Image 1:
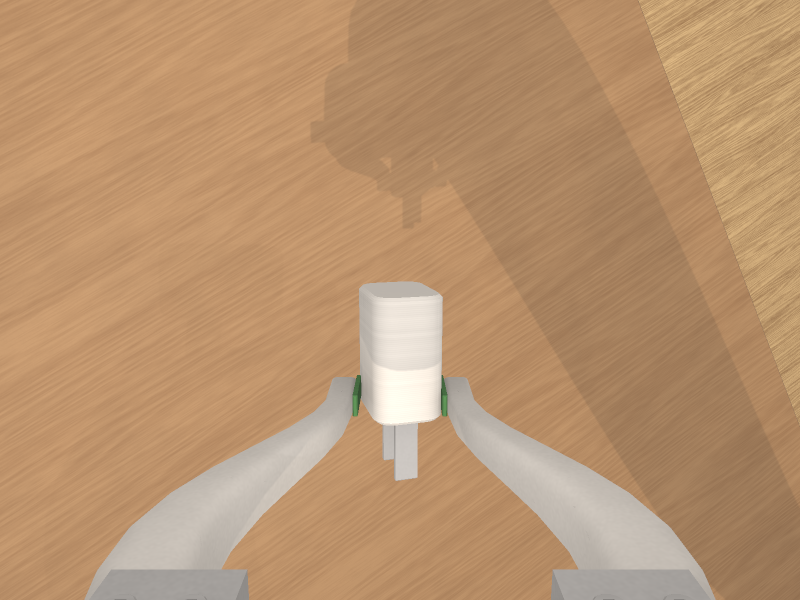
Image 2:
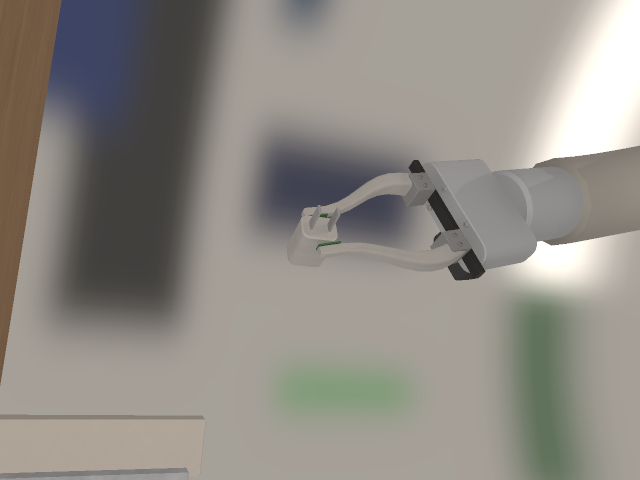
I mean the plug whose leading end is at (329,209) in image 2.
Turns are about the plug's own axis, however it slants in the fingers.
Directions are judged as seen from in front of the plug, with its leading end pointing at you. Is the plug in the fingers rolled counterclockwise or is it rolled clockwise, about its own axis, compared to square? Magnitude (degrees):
clockwise, 16 degrees

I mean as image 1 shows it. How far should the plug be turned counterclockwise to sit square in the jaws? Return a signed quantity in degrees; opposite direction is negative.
-16

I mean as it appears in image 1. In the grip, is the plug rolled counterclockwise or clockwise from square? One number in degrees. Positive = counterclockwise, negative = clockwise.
16
